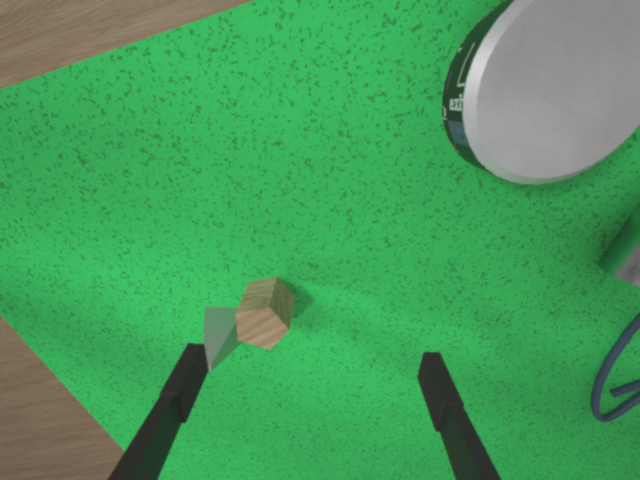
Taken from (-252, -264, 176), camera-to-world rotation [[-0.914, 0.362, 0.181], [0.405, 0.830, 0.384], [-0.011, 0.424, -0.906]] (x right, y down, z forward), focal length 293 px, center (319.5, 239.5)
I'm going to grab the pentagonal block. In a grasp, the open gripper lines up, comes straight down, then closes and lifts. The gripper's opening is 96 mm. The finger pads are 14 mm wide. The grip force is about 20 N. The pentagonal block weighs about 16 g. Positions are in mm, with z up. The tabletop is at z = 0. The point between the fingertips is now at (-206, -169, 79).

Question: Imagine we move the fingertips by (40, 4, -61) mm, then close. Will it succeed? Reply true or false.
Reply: true

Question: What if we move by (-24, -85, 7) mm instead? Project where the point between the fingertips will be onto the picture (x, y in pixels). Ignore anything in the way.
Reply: (269, 169)

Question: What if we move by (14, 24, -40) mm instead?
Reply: (310, 342)
